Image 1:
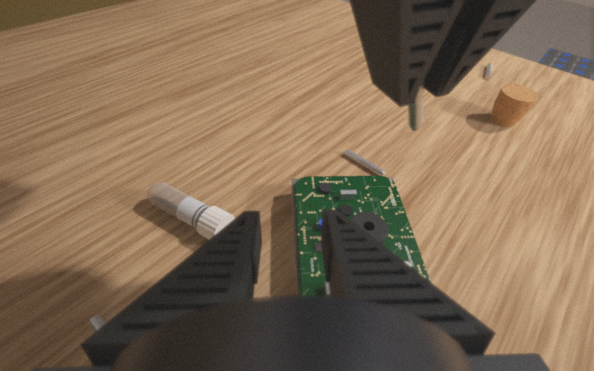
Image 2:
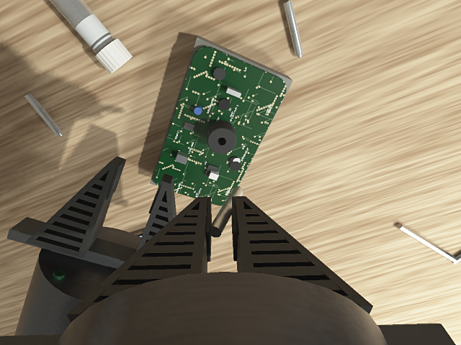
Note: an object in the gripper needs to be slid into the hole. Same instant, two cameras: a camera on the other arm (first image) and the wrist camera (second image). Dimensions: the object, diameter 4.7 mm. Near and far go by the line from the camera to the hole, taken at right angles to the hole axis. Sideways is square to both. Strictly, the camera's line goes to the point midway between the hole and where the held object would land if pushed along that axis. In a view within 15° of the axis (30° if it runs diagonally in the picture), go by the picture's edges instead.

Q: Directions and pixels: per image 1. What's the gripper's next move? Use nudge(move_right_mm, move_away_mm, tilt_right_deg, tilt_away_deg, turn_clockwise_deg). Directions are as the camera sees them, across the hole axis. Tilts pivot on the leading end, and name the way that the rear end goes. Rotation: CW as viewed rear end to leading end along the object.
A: nudge(-3.7, -5.9, 15, 13, 0)
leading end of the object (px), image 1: (415, 128)
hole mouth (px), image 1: (369, 226)
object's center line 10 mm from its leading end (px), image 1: (415, 105)
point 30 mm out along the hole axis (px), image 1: (385, 179)
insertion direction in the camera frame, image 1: [-0.04, 0.68, 0.73]
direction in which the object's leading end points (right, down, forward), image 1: [0.28, 0.58, 0.76]
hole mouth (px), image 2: (221, 141)
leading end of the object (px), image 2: (239, 188)
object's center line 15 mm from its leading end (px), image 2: (228, 207)
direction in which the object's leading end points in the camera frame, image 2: [0.30, -0.44, 0.85]
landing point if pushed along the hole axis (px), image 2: (233, 140)
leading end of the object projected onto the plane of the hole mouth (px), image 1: (380, 219)
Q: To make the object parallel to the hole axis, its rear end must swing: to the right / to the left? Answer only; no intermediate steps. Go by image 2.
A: right
